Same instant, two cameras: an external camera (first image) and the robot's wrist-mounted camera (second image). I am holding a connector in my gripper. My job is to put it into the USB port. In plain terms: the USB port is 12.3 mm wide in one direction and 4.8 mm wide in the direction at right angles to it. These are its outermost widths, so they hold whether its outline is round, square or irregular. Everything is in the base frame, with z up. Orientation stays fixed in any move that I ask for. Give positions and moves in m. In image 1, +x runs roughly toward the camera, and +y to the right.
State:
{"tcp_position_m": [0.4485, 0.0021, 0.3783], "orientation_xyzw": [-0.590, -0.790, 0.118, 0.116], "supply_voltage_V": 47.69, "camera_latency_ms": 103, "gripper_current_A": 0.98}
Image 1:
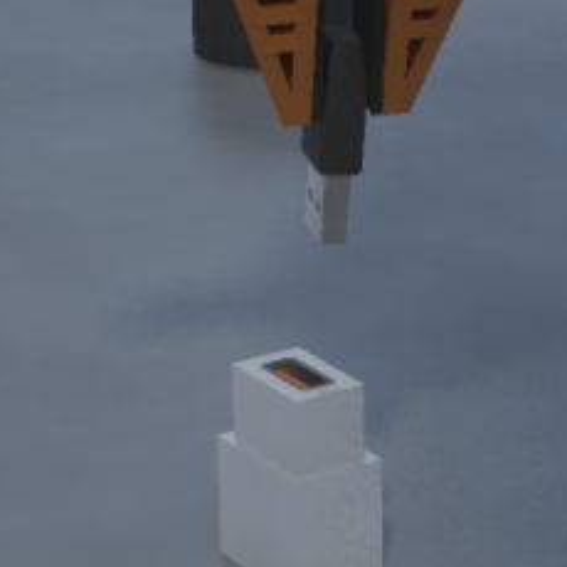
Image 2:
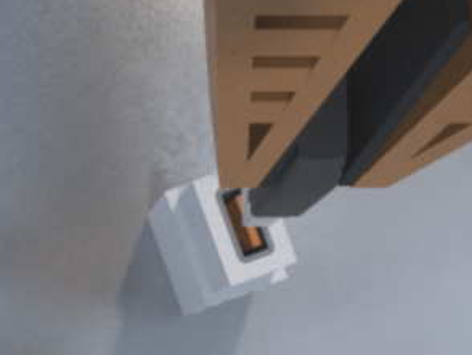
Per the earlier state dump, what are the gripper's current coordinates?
[0.4485, 0.0021, 0.3783]
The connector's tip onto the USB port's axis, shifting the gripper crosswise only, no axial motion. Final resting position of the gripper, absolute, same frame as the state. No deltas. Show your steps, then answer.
Now at [0.4485, 0.0021, 0.3783]
Move by [0.0010, -0.0048, 0.0000]
x: 0.4485 + 0.0010 = 0.4495
y: 0.0021 - 0.0048 = -0.0027
z: 0.3783 + 0.0000 = 0.3783
=> [0.4495, -0.0027, 0.3783]
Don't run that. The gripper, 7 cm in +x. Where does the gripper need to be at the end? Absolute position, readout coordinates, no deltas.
[0.5185, 0.0021, 0.3783]
